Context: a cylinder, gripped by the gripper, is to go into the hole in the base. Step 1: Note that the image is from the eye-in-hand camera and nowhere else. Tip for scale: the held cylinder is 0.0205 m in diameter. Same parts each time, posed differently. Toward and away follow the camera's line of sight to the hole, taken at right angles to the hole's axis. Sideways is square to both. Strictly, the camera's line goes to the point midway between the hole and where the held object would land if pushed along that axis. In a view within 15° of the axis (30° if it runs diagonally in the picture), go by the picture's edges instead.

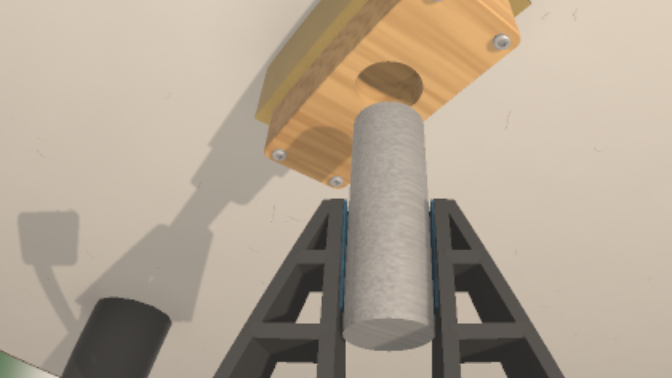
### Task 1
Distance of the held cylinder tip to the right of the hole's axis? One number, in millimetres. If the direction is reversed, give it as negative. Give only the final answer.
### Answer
0.0
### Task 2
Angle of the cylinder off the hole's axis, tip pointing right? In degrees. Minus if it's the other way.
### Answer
0
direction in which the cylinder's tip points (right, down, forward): [0.00, -0.84, 0.54]

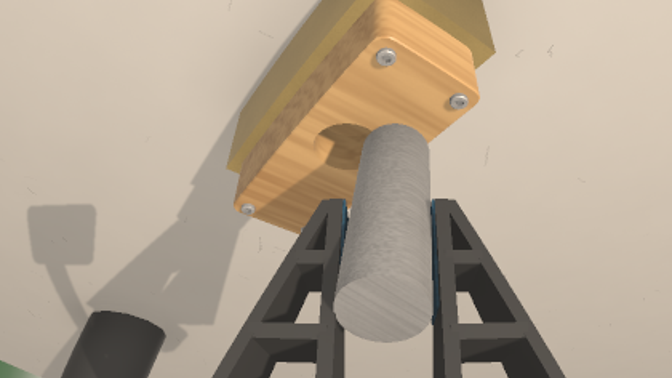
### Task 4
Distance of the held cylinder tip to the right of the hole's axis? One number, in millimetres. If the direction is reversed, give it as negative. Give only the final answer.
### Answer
14.8
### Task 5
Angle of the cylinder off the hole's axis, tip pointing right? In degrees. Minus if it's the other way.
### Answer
4
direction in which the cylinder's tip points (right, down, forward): [0.05, -0.63, 0.77]

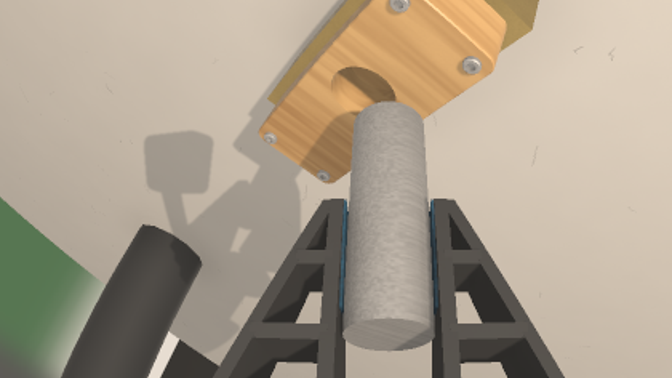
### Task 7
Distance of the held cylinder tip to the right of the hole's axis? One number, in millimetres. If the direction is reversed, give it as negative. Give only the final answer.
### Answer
11.5
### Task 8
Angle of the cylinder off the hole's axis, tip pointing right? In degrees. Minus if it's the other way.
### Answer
-17
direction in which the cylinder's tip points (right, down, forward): [0.00, -0.84, 0.54]

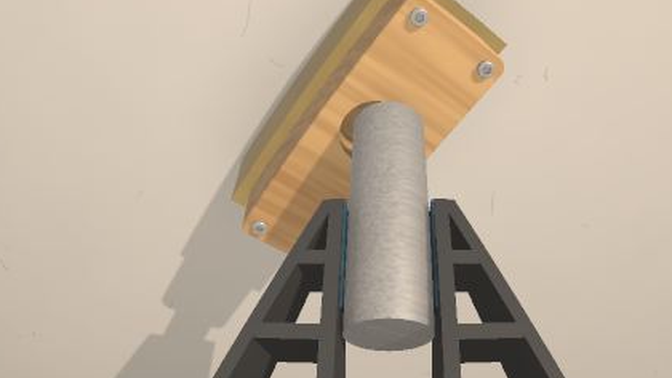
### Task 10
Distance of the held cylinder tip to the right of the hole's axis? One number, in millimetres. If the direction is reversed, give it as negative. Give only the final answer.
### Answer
4.4
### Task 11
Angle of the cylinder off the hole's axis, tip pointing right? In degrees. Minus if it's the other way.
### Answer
9
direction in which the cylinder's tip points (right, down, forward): [0.00, -0.84, 0.54]

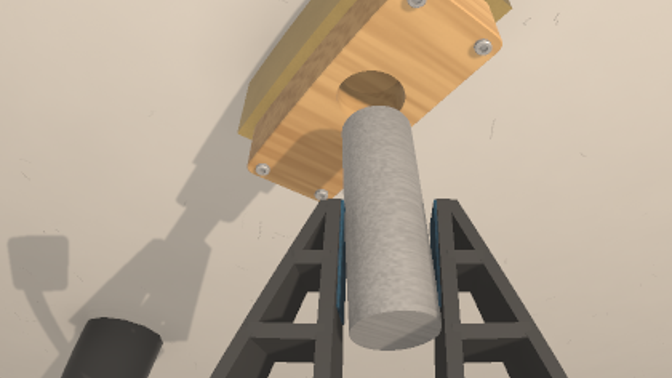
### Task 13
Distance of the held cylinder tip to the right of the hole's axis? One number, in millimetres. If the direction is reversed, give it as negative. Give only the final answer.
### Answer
1.5
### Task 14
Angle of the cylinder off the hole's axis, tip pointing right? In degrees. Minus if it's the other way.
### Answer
-2
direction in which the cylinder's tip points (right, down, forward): [-0.08, -0.81, 0.59]

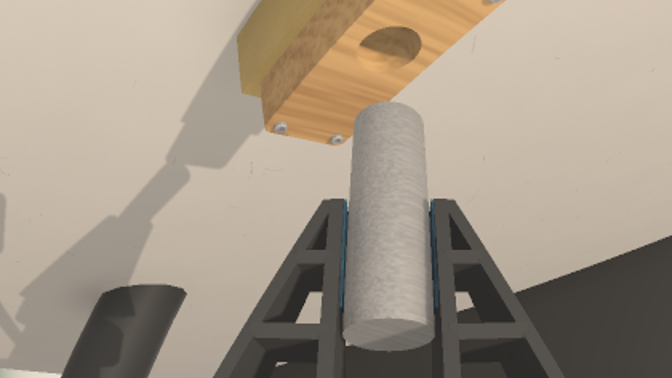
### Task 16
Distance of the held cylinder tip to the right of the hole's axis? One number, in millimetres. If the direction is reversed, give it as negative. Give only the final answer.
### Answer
-7.0
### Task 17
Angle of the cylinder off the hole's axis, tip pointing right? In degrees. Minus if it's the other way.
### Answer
11
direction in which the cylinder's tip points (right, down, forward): [0.00, -0.84, 0.54]

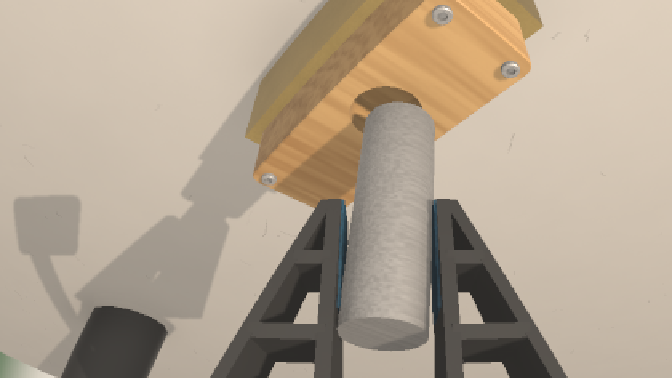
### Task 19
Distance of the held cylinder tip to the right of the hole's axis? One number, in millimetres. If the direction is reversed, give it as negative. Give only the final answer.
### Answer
4.0
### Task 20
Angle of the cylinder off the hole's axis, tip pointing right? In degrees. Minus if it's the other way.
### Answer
3
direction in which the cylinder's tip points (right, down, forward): [0.07, -0.84, 0.54]
